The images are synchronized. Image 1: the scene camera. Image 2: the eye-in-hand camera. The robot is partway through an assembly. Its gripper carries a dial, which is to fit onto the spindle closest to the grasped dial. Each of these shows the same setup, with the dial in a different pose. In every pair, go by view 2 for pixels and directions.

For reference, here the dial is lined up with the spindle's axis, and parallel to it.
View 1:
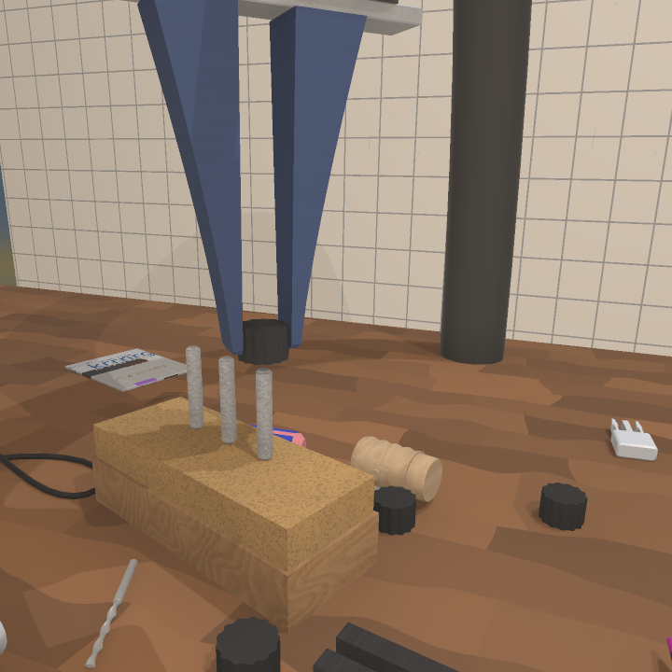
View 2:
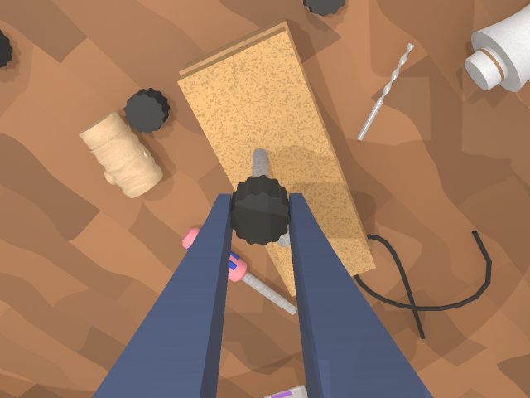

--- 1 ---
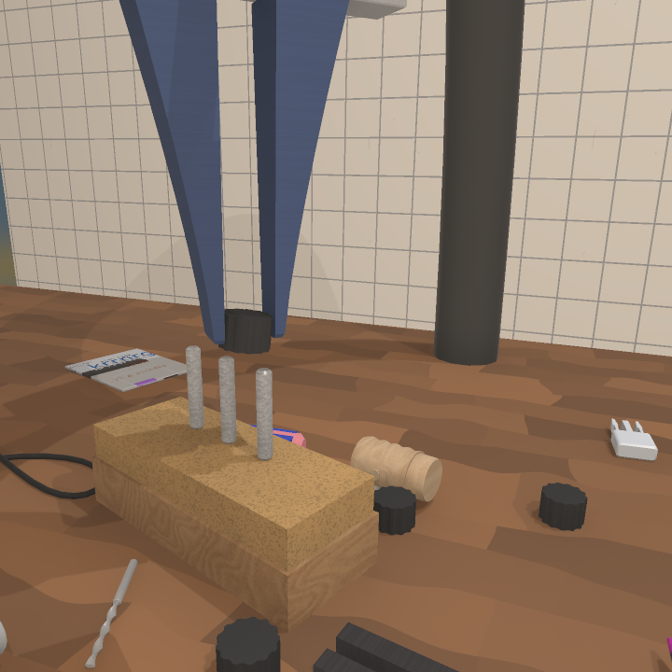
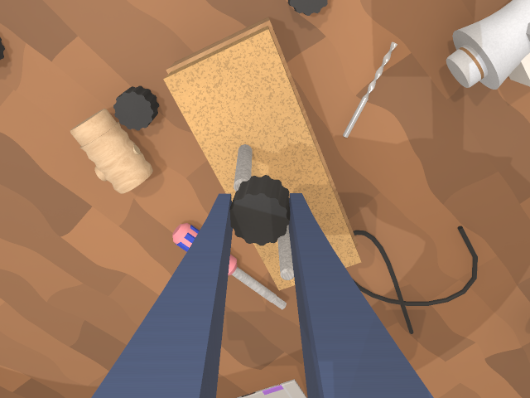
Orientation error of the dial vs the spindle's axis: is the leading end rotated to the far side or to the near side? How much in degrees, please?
near side, 0.7°

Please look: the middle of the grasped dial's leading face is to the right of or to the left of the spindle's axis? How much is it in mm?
right, 8 mm

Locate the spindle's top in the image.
(242, 187)
